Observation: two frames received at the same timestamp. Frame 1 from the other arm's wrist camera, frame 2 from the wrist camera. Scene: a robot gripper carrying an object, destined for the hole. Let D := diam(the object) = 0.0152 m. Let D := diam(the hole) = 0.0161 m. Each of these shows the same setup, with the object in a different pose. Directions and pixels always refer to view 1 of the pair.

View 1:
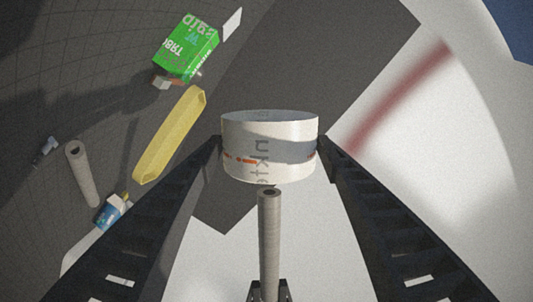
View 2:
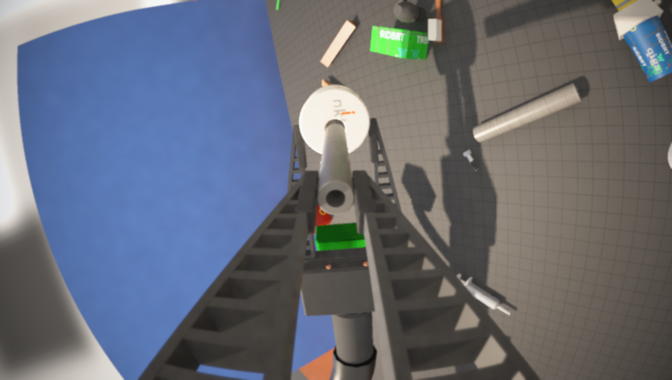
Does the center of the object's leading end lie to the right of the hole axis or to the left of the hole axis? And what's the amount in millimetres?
0.0 mm

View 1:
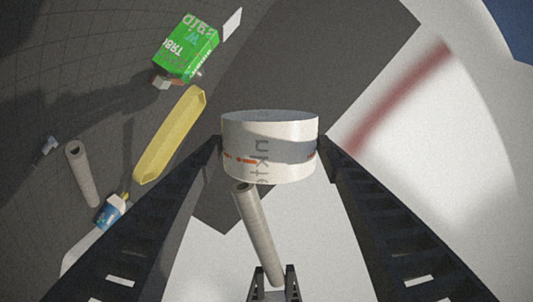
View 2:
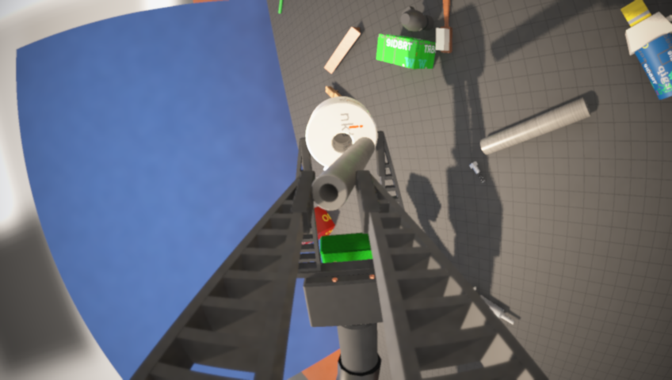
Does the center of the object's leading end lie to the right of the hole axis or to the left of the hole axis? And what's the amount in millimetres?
left, 16.1 mm

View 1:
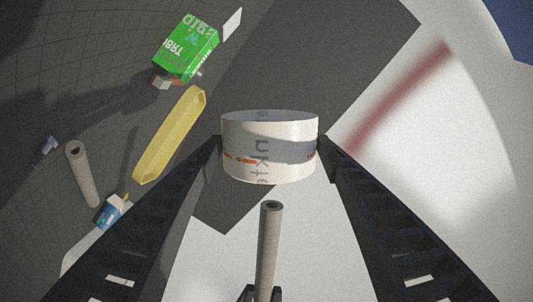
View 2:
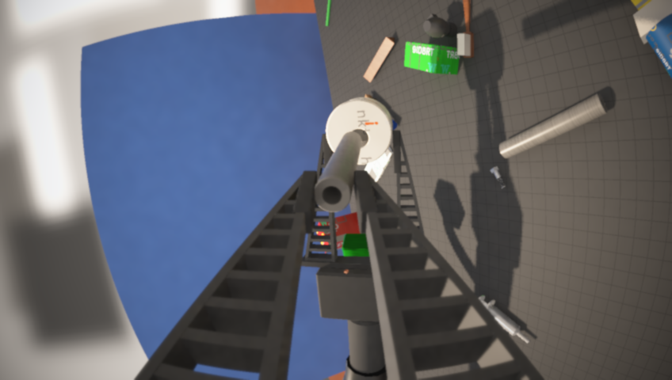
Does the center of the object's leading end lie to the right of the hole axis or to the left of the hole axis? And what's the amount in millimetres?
right, 1.7 mm
